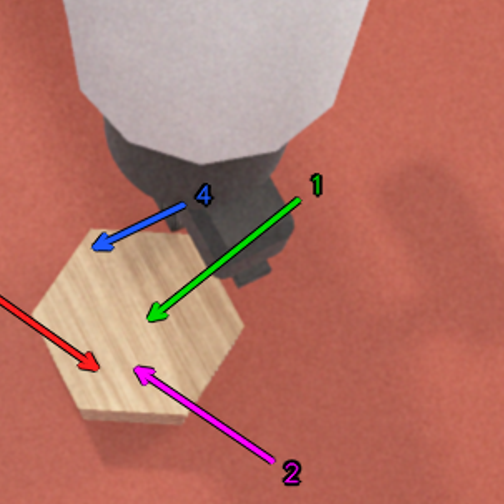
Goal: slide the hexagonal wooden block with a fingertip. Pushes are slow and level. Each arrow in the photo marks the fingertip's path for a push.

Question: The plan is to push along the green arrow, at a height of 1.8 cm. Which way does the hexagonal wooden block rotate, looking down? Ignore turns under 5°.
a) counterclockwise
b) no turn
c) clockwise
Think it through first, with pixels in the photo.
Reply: The push goes from (297, 200) to (150, 318).
In the photo, it goes mostly left.
The center of mass is at (137, 330).
The push's line passes through the center of mass.
Pushing left, through the center of mass, slides it with almost no turn.
Answer: b
